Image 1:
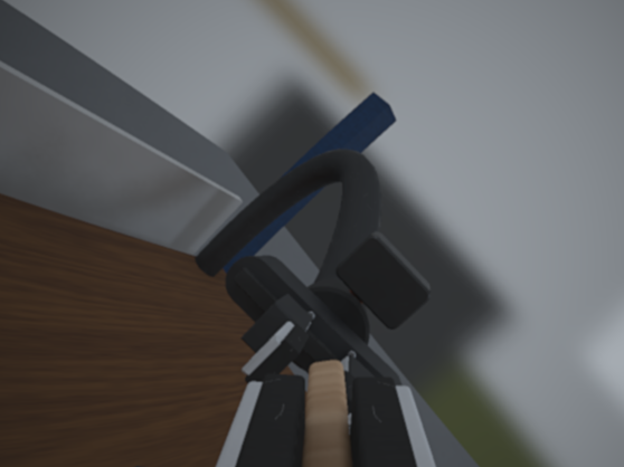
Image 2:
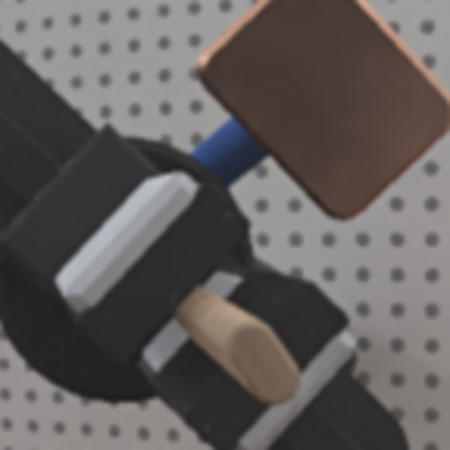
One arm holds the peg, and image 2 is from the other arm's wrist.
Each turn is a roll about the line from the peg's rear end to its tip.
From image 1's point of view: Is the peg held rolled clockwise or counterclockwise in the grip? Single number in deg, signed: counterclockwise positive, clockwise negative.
11
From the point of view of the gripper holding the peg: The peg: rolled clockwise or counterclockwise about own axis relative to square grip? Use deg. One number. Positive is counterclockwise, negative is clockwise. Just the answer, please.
11
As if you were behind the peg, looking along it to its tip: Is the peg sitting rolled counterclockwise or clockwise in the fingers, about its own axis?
Counterclockwise
